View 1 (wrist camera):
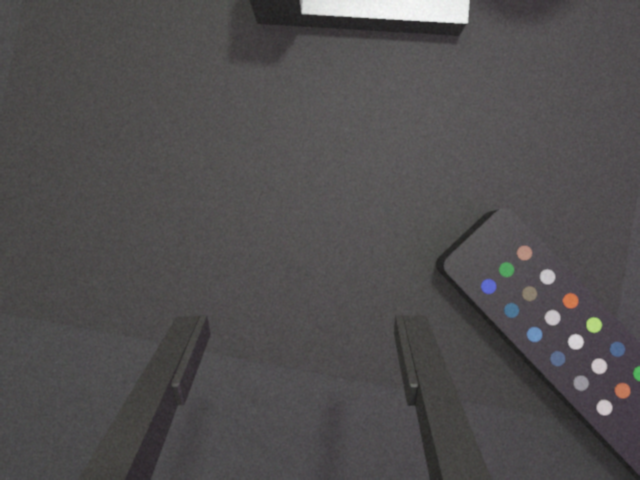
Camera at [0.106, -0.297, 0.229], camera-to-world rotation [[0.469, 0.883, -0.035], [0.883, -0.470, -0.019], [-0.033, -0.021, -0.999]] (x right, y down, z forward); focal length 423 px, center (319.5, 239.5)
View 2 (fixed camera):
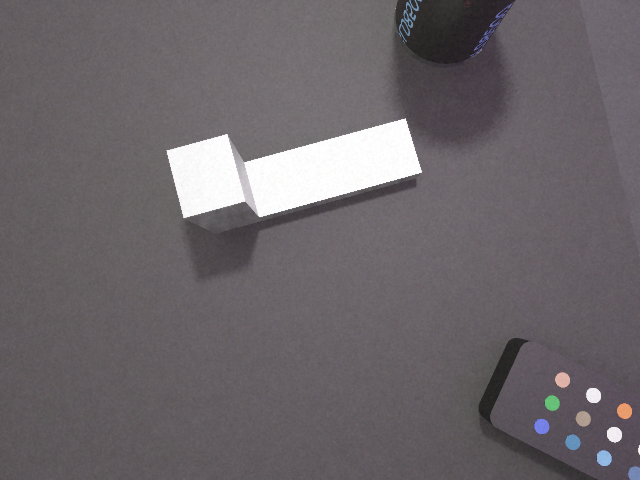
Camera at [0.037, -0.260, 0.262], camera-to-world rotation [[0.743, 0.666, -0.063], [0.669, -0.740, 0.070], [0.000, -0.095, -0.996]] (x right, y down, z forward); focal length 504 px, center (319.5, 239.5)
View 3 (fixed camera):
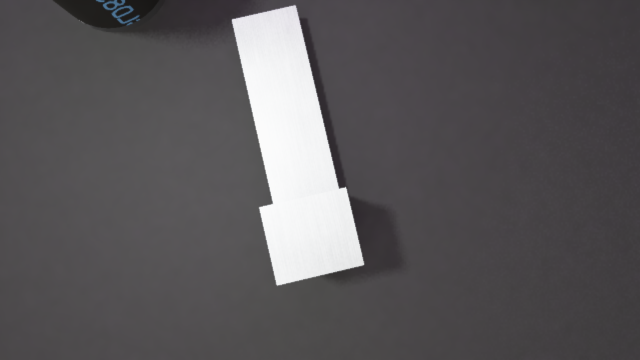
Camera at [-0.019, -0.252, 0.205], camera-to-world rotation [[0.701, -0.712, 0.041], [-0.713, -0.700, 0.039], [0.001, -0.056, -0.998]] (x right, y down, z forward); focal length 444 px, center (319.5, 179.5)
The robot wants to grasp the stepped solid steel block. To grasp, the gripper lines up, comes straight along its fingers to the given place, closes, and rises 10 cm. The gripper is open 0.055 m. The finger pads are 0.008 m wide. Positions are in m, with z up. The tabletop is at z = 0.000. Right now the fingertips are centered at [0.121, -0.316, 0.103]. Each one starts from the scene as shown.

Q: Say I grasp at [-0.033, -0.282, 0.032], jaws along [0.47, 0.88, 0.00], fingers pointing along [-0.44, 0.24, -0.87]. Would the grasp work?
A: No

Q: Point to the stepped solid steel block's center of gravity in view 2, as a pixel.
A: [270, 181]

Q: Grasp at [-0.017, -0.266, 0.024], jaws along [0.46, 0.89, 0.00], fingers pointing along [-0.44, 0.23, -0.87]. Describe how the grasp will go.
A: It's held firmly, and lifts cleanly.

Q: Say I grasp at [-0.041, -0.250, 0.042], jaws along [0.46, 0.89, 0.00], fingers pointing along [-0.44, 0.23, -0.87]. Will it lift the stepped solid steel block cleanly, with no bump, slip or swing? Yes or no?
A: Yes

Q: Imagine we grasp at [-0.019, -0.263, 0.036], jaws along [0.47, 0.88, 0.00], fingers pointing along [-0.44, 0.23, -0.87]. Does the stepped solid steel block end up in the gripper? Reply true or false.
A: true

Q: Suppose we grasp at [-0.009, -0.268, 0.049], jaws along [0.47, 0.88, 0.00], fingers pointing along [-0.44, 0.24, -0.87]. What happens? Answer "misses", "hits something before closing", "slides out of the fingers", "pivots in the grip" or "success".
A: misses

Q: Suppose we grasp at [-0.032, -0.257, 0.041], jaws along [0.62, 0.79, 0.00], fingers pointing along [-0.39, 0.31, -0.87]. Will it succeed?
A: Yes.

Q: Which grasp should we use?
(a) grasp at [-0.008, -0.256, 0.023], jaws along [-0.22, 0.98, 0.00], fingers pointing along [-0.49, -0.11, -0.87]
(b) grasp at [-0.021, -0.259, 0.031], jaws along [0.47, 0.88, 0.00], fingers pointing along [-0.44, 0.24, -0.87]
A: (b)

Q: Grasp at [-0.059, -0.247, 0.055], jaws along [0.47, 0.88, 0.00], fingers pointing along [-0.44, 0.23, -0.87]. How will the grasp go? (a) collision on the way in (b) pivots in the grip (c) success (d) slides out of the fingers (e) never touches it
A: e
